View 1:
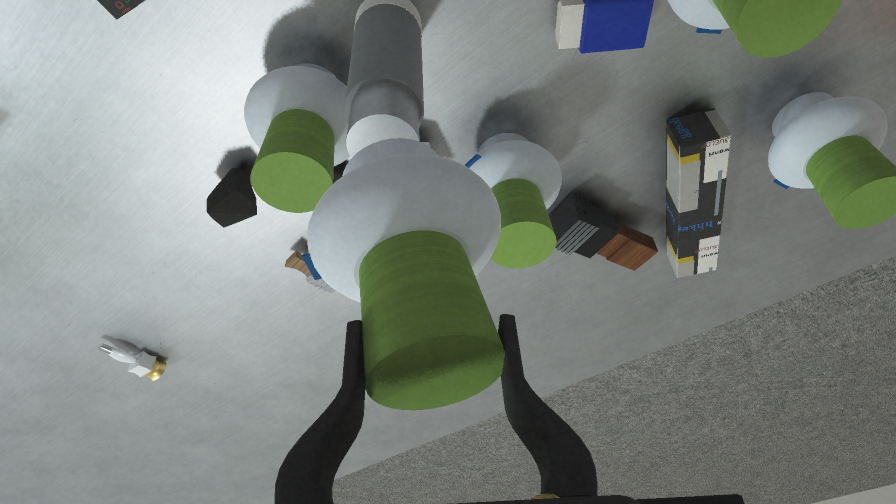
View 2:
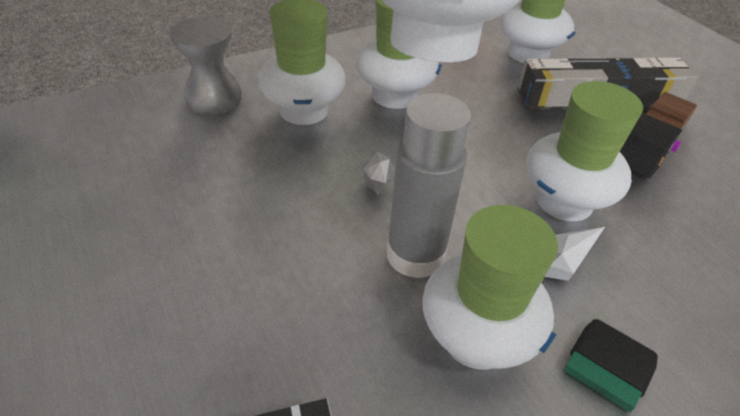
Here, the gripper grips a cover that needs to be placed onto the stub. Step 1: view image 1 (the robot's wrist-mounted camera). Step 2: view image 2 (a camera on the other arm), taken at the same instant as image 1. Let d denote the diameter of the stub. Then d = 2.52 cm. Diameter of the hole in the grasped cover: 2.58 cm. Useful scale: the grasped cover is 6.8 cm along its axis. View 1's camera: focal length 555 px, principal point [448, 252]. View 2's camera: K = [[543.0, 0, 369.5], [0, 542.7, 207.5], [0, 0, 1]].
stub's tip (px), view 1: [383, 145]
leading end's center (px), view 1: [394, 179]
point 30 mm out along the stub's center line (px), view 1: [380, 204]
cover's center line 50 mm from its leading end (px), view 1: [423, 310]
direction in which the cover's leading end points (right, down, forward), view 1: [-0.21, -0.74, 0.64]
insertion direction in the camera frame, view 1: [-0.05, -0.74, 0.67]
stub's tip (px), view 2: [438, 111]
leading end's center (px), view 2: [433, 45]
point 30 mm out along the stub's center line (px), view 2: [449, 41]
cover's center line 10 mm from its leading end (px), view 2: [438, 17]
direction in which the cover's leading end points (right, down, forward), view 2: [-0.09, 0.79, 0.60]
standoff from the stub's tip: 25.1 mm
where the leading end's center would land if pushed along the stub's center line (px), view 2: [425, 102]
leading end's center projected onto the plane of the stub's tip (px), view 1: [395, 131]
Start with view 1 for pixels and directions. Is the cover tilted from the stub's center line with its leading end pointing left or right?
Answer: left
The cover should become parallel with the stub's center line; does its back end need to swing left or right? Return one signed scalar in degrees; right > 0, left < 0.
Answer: -9.2
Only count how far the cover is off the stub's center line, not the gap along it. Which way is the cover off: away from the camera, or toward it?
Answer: toward
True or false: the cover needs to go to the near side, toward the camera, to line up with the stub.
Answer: False
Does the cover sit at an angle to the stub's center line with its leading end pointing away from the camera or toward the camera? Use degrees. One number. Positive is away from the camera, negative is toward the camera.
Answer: 0.0
